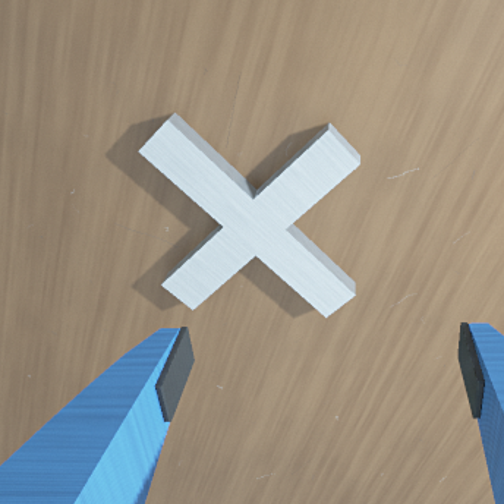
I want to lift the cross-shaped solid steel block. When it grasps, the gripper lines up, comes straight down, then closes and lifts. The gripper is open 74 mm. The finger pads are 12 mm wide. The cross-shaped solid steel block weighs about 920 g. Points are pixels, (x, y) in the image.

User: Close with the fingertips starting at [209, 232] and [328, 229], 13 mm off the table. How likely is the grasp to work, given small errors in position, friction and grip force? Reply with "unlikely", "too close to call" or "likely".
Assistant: too close to call
